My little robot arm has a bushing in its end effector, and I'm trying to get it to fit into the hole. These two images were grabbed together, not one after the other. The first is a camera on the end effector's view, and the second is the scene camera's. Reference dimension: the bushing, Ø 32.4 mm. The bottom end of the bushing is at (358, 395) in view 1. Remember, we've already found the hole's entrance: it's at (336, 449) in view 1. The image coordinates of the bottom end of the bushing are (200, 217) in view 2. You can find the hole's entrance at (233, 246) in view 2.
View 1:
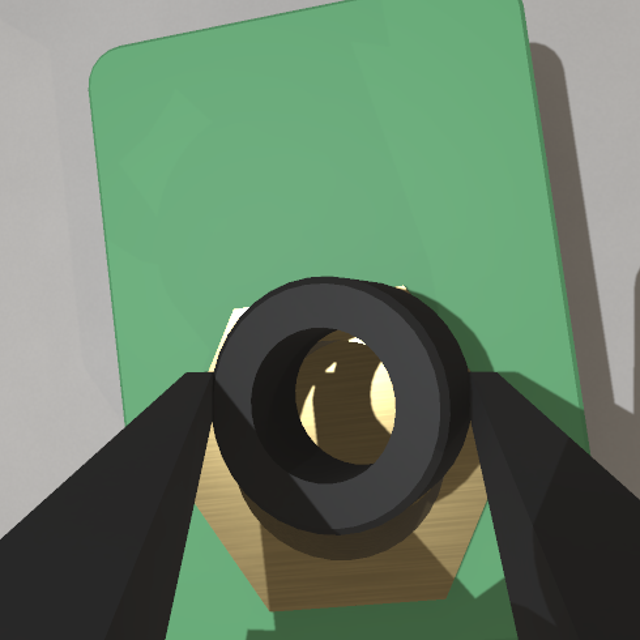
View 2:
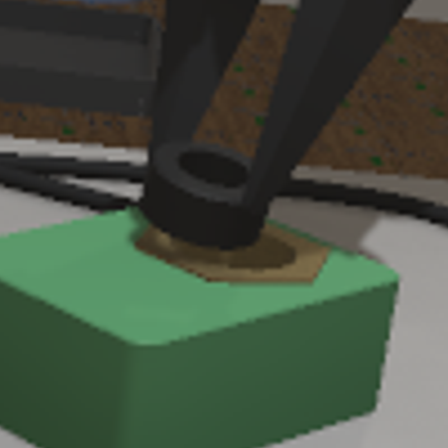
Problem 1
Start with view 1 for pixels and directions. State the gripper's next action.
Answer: Tilt the bushing's tail end 10 degrees right, pivoting on its leading end. Move the bushing 4.5 mm left and 8.8 mm down in the image. Then push it straight in.
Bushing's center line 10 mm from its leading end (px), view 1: (333, 402)
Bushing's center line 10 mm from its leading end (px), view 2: (210, 183)
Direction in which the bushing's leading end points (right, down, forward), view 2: [-0.22, 0.85, 0.49]
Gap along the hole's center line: 7.4 mm
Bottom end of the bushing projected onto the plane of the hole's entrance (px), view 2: (196, 244)
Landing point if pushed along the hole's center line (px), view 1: (365, 391)
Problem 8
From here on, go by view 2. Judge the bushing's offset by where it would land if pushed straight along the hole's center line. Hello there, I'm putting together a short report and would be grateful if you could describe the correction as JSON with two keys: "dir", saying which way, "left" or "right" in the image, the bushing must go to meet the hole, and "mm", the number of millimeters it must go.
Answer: {"dir": "right", "mm": 9.5}
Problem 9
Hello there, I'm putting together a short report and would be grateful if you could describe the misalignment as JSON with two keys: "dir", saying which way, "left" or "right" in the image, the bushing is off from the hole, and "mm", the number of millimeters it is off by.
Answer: {"dir": "left", "mm": 9.5}
